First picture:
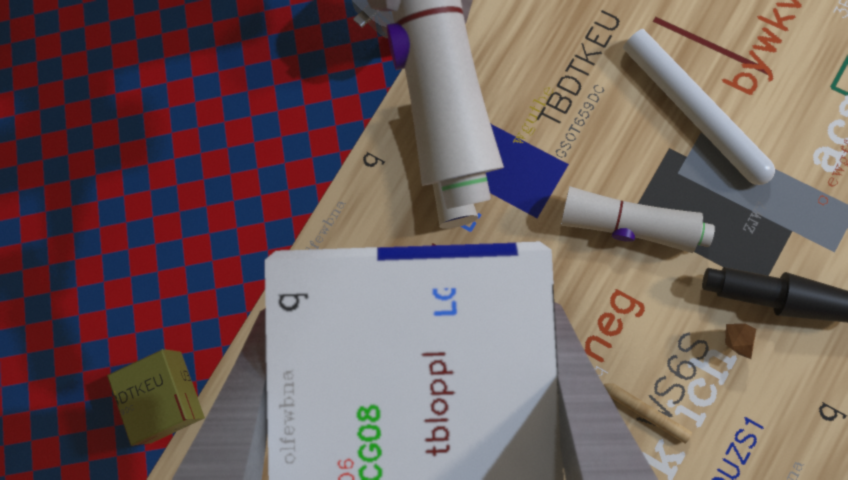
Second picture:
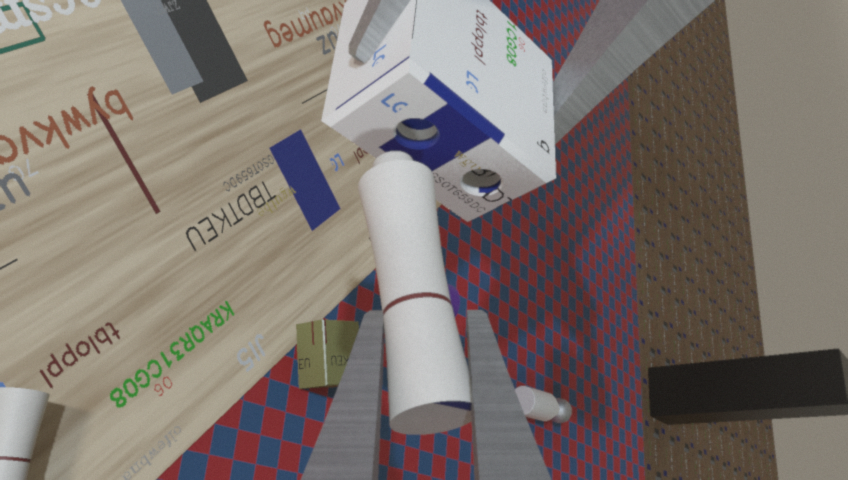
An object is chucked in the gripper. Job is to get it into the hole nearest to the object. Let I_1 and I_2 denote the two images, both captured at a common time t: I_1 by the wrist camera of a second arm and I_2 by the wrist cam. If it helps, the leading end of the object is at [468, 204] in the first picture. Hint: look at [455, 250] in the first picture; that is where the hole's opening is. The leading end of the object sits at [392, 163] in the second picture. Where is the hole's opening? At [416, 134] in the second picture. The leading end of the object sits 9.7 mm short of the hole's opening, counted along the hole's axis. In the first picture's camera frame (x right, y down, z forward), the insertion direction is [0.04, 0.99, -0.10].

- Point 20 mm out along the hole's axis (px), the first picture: [451, 153]
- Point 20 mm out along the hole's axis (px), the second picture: [409, 200]
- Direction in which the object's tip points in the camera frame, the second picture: [-0.15, -0.83, 0.53]
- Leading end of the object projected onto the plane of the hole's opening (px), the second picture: [396, 132]
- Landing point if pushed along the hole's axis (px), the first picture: [470, 251]

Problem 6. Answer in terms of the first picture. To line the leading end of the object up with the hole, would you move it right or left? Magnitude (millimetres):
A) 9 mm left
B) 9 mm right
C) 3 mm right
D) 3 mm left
D

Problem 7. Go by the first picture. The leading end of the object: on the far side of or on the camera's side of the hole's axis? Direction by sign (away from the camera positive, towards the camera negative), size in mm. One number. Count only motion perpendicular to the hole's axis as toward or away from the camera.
4

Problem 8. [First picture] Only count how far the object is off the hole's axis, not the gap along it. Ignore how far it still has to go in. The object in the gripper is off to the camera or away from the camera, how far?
Away from the camera, 4 mm.

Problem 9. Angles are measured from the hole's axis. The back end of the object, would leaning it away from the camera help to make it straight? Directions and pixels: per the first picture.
Yes

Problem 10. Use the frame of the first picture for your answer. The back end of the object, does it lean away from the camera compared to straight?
No

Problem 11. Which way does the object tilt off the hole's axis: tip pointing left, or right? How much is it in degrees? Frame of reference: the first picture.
Right, 10 degrees
